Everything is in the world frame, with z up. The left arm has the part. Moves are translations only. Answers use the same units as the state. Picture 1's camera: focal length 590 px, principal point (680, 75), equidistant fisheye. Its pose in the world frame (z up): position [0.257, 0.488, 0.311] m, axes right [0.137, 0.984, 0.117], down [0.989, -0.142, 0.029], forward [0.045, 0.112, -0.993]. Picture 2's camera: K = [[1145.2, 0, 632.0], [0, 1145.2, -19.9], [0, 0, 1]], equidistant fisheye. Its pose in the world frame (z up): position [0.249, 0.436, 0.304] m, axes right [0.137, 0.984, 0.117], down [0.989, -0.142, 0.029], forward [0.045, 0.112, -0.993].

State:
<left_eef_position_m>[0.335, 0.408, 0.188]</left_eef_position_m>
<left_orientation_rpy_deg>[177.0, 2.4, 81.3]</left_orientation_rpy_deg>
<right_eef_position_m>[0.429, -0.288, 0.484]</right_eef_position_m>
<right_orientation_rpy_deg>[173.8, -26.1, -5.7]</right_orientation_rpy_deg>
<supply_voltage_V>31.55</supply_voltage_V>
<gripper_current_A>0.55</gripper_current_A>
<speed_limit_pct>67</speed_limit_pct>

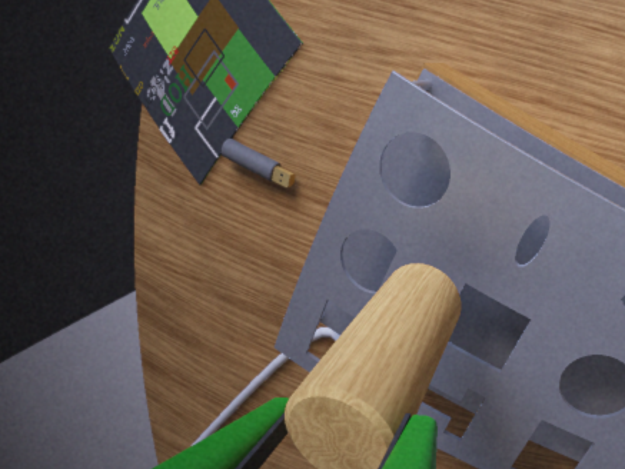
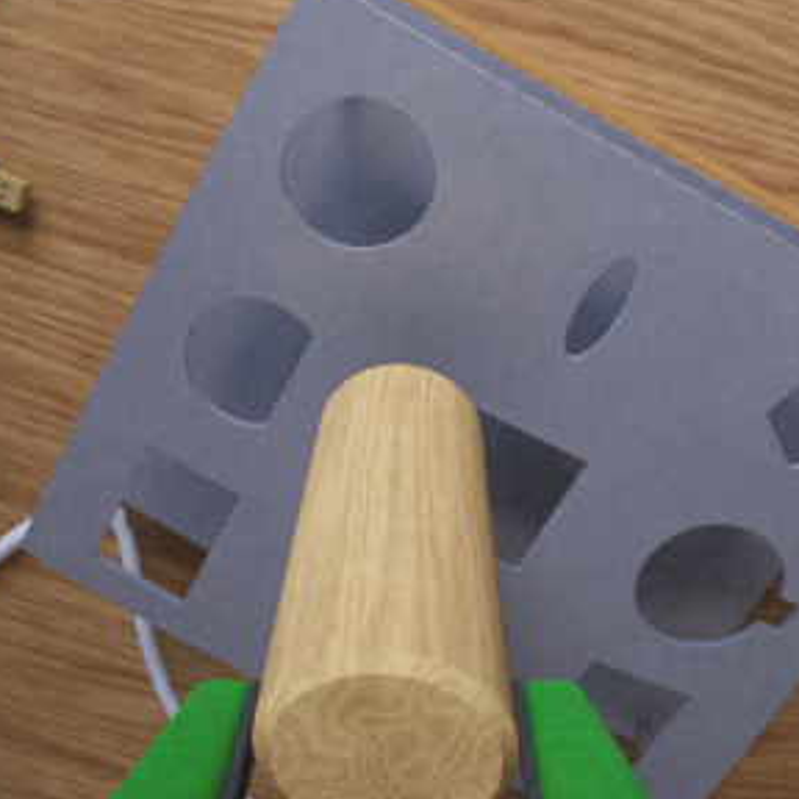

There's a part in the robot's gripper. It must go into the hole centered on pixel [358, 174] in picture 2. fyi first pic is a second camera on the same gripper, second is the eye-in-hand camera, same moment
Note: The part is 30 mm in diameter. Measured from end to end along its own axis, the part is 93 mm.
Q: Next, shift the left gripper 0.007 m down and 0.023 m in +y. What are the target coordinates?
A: [0.335, 0.431, 0.181]
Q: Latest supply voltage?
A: 31.55 V
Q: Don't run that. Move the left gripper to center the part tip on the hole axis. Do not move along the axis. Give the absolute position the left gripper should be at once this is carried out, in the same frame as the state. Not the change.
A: [0.290, 0.405, 0.188]
